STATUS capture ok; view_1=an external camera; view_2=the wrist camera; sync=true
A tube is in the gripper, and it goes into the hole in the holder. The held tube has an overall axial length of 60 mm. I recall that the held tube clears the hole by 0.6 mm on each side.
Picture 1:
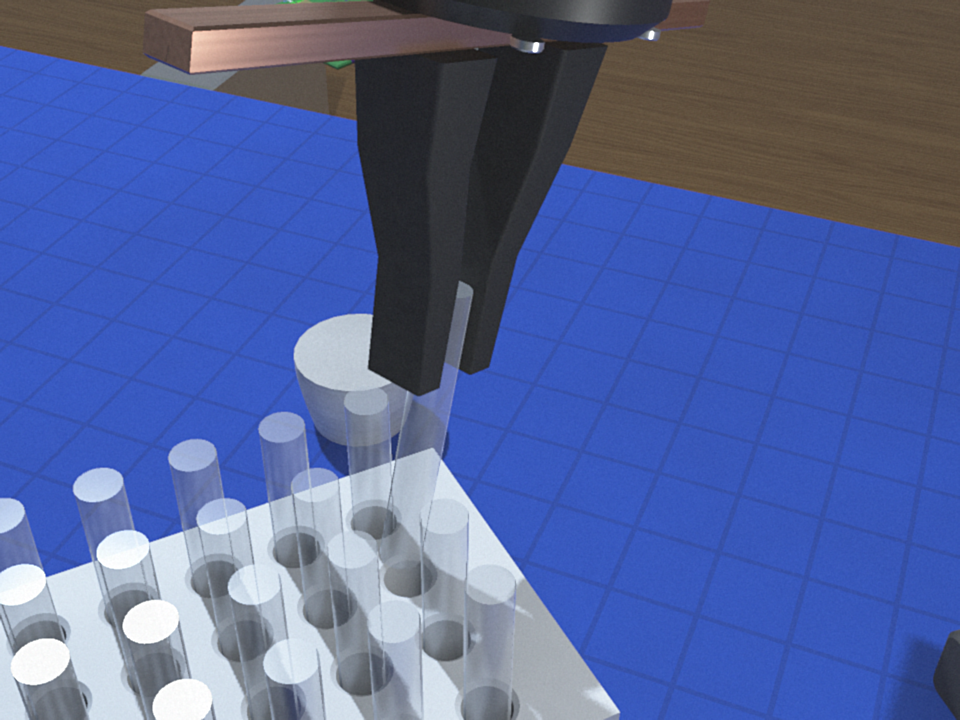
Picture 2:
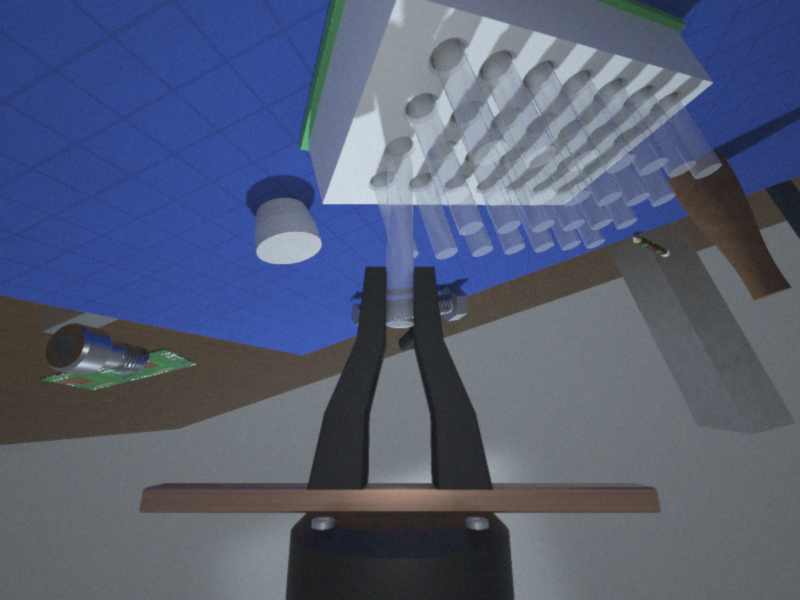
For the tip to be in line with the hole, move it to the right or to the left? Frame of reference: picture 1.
right

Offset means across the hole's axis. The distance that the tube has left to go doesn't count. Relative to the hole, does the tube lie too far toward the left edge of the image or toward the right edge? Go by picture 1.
It lies too far toward the left edge.

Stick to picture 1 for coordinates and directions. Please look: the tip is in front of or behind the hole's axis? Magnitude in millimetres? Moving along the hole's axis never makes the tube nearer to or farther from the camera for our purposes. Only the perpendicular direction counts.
behind, 3 mm

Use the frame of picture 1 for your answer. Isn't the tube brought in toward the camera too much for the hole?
No

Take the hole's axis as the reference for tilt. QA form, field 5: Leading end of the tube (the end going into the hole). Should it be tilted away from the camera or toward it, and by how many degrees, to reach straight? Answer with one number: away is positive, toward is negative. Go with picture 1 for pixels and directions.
11.9°

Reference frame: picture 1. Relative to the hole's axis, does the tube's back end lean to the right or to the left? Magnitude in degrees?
right, 10.5°
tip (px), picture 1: [400, 557]
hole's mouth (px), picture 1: [407, 575]
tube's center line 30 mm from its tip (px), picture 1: [423, 429]
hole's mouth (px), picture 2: [400, 149]
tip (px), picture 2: [399, 160]
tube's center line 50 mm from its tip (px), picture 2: [399, 294]
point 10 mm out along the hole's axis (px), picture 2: [408, 172]
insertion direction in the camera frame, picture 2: [-0.27, -0.91, 0.31]
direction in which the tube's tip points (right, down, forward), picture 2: [0.00, -0.95, 0.32]
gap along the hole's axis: 2 mm
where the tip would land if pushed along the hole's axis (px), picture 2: [398, 155]
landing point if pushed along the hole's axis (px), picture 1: [400, 566]

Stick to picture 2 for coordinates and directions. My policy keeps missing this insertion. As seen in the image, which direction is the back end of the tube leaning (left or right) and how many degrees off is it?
Left, 15.5 degrees

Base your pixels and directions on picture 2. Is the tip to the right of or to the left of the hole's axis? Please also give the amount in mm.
left, 1 mm

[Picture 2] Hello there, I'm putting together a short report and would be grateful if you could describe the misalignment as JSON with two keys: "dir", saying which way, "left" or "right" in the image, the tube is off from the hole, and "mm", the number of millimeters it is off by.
{"dir": "left", "mm": 1}
